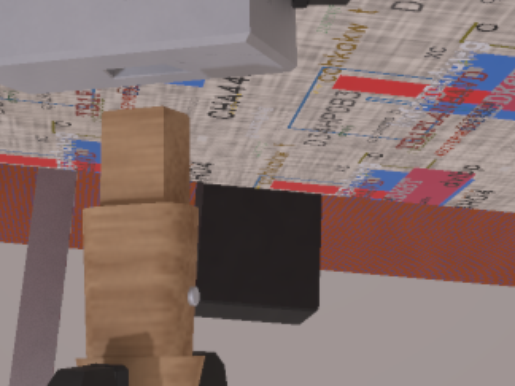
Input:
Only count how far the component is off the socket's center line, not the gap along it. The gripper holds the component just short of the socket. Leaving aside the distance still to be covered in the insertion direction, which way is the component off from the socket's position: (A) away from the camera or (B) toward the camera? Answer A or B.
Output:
B
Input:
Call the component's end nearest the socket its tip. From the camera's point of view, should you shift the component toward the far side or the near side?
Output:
The far side
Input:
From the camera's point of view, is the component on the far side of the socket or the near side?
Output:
The near side
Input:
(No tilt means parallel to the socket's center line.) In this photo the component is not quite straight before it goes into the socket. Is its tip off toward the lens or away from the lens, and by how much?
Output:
Away from the lens, 4°
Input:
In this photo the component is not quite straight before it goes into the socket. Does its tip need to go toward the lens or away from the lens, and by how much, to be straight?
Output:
Toward the lens, 4°
